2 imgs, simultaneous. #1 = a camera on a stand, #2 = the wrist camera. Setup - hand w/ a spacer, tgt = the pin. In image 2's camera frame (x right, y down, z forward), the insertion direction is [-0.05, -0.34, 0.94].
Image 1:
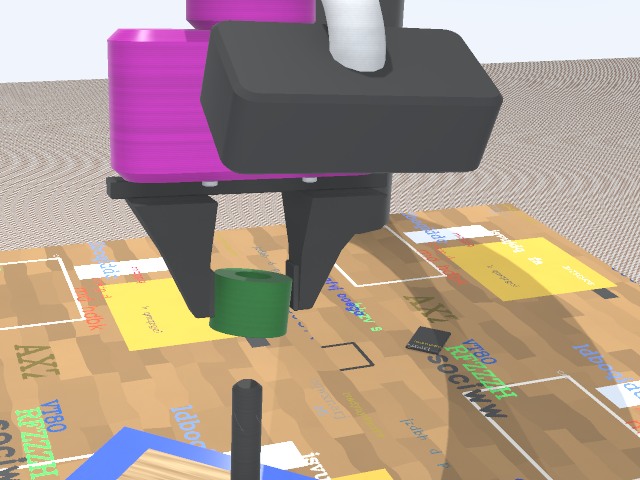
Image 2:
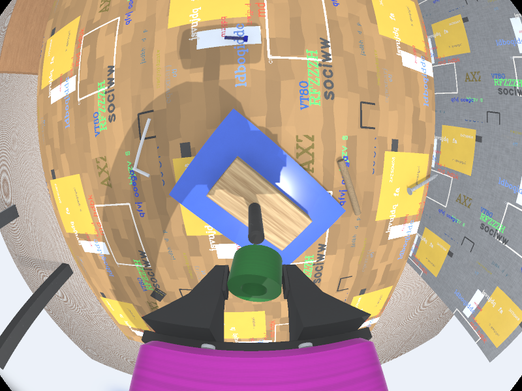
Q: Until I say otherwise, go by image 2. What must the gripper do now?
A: Swing the spacer's back end 9° to the right and 12° nearer to the camera, pivoting on its leading end. Move the spacer 1.0 mm nearer to the camera. Then slide it straight on.
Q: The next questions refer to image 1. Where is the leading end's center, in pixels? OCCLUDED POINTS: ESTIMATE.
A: (247, 329)
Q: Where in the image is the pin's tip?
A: (247, 383)
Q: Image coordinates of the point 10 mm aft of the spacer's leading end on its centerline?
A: (250, 300)
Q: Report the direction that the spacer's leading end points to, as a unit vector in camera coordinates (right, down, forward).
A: [-0.11, 0.99, 0.12]
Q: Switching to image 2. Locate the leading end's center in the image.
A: (257, 260)
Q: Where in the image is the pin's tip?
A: (256, 239)
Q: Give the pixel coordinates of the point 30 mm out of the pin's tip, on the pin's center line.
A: (258, 269)
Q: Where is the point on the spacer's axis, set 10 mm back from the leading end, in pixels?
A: (255, 275)
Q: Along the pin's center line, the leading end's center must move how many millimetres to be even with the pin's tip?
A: 21.0 mm
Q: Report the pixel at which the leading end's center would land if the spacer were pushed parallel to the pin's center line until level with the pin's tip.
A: (256, 240)
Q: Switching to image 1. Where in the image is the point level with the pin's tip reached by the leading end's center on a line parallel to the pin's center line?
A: (246, 382)
